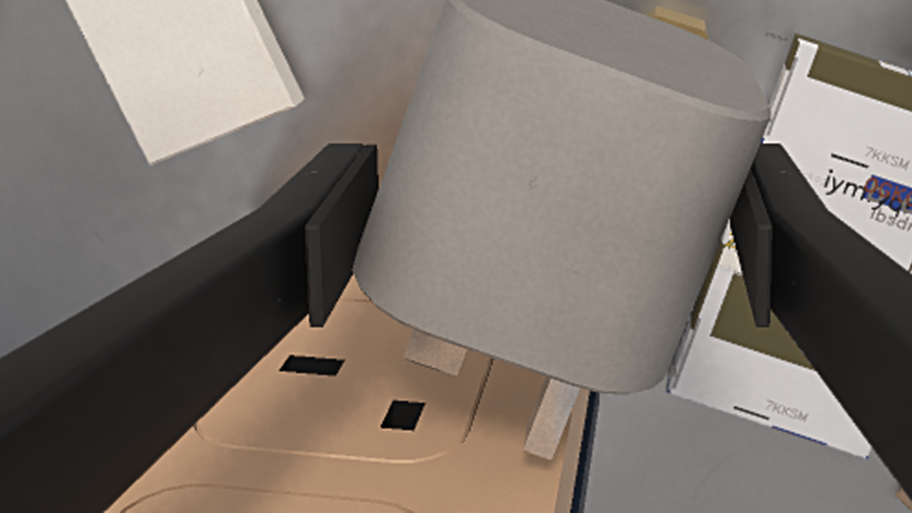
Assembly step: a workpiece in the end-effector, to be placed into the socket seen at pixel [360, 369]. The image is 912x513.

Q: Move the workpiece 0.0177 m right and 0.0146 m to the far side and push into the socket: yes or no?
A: No. That move goes the wrong way. Tilt the workpiece's tail end 17° left, pivoting on its tip. Twist it 3° clockwise, as seen from its tail end. Shift the workpiece 0.0177 m left and 0.0146 m to the far side. Then slide it straight in.
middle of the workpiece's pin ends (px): (480, 379)
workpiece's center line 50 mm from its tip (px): (602, 61)
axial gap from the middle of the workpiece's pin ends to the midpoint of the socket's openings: 0.0063 m
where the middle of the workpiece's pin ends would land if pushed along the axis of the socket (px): (479, 419)
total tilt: 17°
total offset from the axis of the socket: 0.0230 m
